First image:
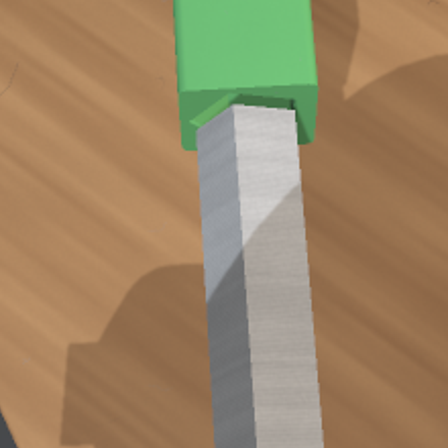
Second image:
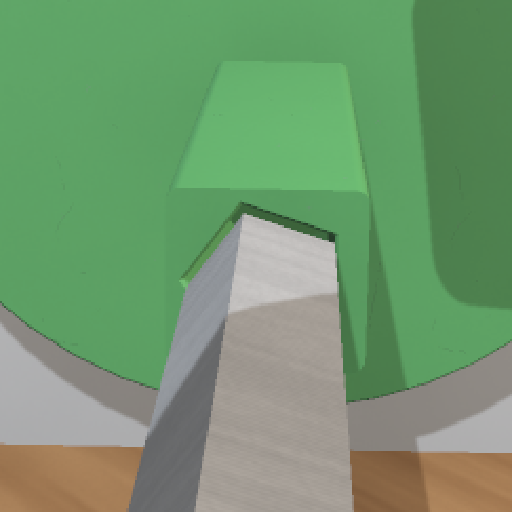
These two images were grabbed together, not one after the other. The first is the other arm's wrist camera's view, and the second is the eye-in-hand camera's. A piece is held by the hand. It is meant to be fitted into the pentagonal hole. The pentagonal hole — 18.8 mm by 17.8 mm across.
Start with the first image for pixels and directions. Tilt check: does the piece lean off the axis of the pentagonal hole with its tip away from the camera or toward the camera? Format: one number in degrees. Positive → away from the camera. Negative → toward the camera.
0

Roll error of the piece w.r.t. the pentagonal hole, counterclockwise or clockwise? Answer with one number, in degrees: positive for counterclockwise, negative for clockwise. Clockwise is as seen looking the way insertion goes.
0

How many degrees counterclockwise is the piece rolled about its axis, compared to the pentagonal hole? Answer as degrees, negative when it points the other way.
0
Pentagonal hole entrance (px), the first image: (248, 118)
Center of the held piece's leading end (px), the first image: (250, 127)
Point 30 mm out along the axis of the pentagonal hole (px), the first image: (259, 276)
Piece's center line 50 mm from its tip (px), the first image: (270, 400)
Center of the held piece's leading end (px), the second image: (268, 287)
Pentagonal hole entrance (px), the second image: (266, 281)
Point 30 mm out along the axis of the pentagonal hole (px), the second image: (254, 415)
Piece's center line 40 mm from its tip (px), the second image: (250, 493)
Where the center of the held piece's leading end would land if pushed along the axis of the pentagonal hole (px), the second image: (268, 281)
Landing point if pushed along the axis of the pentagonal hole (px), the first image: (249, 118)
